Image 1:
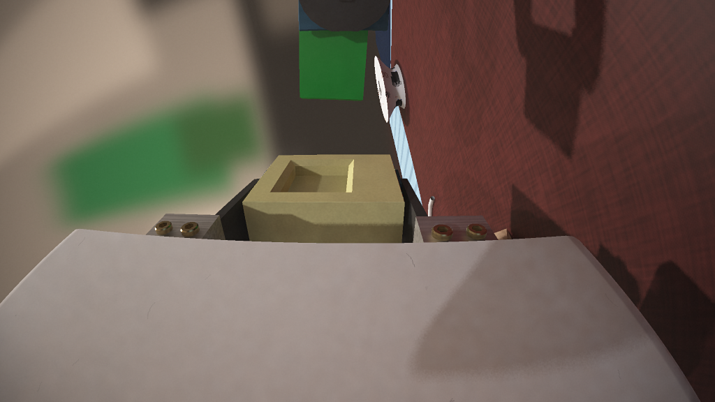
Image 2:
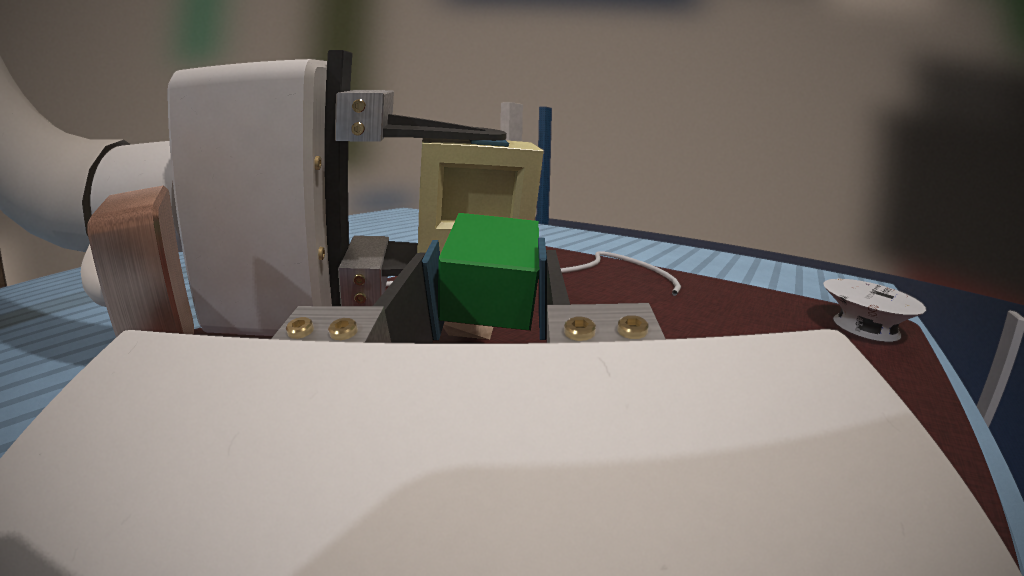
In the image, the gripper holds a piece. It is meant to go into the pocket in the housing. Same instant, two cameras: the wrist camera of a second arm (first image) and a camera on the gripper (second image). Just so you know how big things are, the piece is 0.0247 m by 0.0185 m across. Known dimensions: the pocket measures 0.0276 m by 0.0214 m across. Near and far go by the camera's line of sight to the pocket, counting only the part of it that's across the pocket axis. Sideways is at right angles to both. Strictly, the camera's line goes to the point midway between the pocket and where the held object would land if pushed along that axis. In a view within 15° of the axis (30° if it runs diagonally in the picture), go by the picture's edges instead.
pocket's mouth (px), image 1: [316, 173]
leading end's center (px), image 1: [334, 87]
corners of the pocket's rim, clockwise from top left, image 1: [294, 161], [348, 160], [345, 189], [277, 189]
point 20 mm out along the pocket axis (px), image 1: [314, 117]
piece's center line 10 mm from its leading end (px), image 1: [335, 58]
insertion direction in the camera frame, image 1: [0.00, 0.91, 0.42]
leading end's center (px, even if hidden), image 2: [496, 243]
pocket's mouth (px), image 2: [479, 197]
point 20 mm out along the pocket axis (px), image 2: [486, 214]
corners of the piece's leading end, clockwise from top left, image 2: [461, 214], [536, 222], [529, 271], [458, 263]
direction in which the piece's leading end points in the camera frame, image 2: [0.04, -0.47, 0.88]
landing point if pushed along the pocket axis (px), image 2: [484, 215]
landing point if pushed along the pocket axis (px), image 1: [336, 171]
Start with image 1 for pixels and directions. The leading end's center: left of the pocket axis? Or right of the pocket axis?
right
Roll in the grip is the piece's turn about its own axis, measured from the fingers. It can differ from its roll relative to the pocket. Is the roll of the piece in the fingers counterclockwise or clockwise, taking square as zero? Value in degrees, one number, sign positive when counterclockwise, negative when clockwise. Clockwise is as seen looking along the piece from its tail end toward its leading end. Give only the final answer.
-7
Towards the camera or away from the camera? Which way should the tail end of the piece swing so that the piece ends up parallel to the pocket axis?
away
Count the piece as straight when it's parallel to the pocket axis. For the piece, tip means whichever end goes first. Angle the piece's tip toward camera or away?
toward
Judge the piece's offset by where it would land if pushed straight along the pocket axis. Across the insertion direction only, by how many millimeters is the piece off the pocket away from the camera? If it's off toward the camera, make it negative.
+1.5 mm
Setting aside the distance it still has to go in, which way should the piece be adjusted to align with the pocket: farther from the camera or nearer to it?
Nearer
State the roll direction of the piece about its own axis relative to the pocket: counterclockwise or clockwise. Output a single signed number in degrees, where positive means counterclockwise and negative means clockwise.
1
